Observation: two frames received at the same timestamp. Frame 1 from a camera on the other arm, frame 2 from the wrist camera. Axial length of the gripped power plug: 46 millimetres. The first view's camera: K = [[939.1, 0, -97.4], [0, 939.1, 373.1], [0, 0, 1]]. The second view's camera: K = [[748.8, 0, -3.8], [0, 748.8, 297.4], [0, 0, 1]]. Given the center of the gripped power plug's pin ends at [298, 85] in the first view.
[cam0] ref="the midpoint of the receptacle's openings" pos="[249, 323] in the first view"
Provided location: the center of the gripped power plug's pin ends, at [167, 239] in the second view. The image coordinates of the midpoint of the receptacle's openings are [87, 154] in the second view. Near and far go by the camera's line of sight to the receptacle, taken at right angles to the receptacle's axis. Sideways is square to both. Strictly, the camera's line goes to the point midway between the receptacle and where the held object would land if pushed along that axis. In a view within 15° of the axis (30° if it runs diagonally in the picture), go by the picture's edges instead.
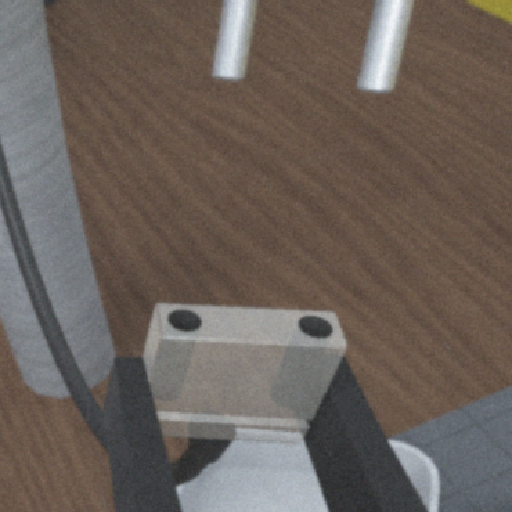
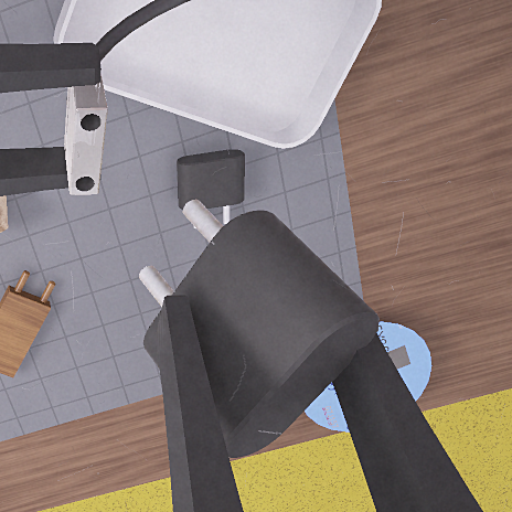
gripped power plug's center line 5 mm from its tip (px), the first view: [305, 46]
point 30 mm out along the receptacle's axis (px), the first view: [312, 148]
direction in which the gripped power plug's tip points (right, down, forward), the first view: [-0.03, 0.92, 0.39]
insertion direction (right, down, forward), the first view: [0.01, 0.69, 0.72]
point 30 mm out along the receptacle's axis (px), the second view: [99, 235]
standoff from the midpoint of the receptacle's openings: 0.0301 m
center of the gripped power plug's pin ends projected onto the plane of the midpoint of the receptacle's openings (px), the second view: [148, 158]
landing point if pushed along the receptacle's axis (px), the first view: [242, 257]
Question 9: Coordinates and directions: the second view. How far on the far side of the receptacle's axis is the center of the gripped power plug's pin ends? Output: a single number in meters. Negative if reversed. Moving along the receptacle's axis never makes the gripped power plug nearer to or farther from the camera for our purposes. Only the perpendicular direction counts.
0.0053
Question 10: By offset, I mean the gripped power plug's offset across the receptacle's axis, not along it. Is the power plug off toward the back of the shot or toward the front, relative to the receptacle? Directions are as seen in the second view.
Toward the back
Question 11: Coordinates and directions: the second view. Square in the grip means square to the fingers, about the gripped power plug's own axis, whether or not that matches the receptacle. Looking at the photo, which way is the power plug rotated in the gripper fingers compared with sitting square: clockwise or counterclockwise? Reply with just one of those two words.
clockwise
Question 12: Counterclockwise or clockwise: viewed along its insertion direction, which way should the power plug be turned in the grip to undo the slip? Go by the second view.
It should be turned counterclockwise in the grip.
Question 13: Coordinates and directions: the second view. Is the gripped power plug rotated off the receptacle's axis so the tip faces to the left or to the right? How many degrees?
22° left
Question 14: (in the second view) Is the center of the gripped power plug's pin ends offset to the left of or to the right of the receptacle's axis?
right
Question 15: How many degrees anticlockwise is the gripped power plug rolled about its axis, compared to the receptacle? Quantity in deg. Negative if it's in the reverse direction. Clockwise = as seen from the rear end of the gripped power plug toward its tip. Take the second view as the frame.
-27
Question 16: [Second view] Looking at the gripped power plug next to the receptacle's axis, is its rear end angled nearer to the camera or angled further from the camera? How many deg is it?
7° further
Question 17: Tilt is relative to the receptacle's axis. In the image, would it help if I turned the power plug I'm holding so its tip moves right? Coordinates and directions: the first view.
No
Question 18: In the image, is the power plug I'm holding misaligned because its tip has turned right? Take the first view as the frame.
Yes
